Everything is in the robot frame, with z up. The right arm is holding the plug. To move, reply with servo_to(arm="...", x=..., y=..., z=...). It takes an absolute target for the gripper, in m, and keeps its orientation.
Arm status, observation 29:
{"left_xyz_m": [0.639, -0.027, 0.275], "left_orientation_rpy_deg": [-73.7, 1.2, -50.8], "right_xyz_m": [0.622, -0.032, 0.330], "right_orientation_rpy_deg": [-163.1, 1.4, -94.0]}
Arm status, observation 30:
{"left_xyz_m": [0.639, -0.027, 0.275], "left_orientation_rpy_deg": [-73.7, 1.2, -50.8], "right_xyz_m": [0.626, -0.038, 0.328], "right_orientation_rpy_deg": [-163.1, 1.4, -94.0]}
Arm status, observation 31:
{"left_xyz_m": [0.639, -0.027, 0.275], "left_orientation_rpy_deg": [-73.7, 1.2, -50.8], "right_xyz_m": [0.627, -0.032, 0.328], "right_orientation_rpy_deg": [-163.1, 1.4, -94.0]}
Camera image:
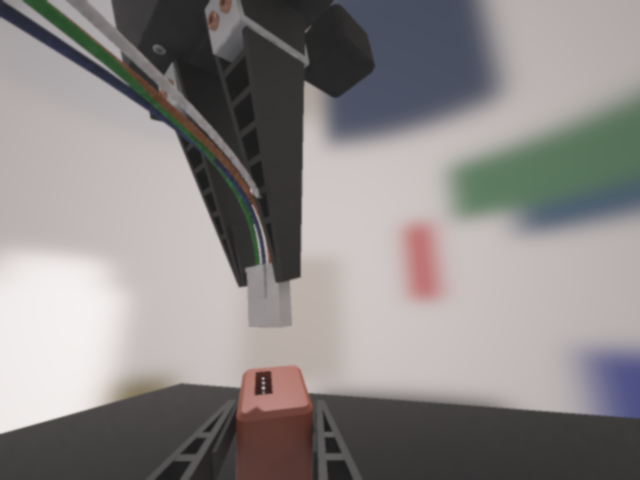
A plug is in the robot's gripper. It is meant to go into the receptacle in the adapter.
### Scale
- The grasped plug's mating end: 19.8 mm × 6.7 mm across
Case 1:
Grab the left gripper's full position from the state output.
[0.639, -0.027, 0.275]
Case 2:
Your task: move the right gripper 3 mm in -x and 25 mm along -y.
servo_to(arm="right", x=0.624, y=-0.057, z=0.328)
